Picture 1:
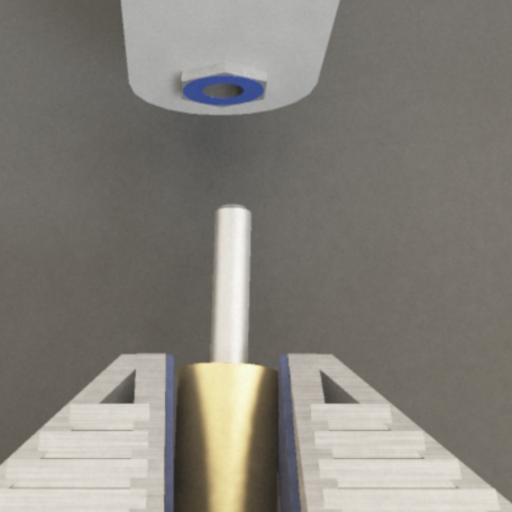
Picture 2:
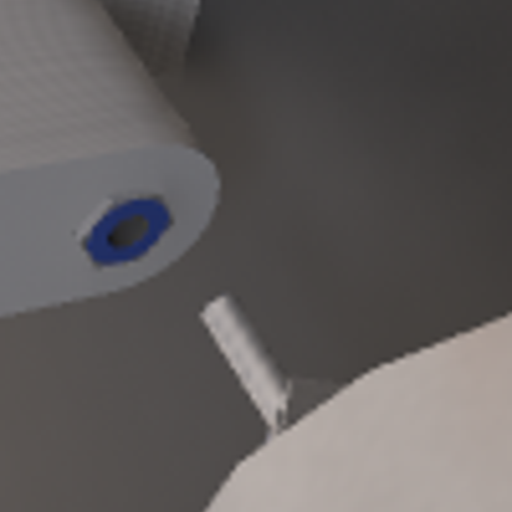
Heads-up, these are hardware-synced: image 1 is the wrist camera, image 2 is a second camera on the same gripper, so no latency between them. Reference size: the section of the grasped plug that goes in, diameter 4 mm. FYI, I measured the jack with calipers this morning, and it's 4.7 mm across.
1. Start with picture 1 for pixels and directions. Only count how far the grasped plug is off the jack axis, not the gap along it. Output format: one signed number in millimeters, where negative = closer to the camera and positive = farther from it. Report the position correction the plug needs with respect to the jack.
-3.7
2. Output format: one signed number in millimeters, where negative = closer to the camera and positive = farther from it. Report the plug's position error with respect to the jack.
3.7
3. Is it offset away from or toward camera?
Away
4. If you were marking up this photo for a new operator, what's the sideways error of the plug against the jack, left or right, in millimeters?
Right, 0.9 mm
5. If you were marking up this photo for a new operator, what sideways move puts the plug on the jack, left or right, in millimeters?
Left, 0.9 mm
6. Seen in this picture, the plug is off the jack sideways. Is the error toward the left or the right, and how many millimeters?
Toward the right, 0.9 mm
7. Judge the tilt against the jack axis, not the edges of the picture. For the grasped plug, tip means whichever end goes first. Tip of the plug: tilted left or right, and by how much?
Right by 2°
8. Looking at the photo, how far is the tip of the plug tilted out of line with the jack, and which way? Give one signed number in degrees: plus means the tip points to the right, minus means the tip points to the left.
2°
